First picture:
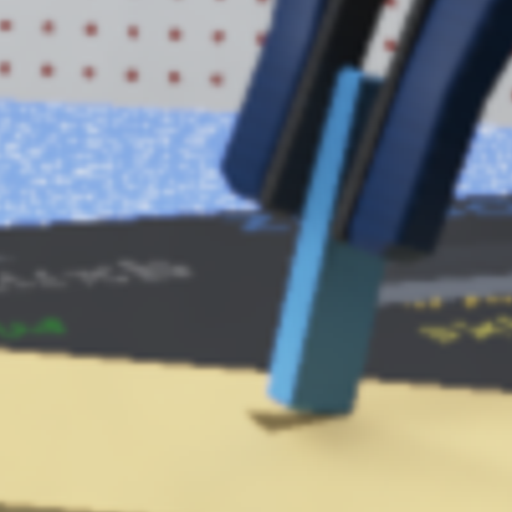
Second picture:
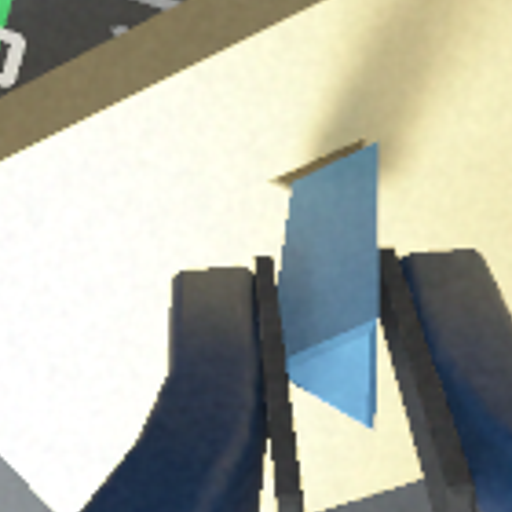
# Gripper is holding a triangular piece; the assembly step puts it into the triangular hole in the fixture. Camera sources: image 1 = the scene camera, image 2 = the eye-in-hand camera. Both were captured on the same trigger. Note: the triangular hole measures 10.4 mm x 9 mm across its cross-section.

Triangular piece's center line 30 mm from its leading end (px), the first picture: [364, 119]
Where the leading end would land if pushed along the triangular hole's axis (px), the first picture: [301, 419]
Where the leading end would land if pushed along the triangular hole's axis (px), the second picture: [349, 176]
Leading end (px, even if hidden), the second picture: [348, 183]
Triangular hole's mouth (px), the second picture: [333, 183]
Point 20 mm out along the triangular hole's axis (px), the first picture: [291, 223]
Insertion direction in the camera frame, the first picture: [-0.03, 1.00, 0.03]
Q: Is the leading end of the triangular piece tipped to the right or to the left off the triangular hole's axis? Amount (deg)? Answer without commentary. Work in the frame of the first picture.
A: Left, 10°
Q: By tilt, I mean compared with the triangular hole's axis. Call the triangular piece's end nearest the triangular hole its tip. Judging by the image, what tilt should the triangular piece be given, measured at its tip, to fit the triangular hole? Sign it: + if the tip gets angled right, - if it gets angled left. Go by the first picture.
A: 10°
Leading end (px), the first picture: [301, 409]
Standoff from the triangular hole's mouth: 1.0 mm
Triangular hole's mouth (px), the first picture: [284, 418]
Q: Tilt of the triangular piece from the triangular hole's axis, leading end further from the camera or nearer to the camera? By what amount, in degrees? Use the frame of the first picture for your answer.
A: Nearer, 10°
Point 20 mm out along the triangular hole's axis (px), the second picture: [324, 328]
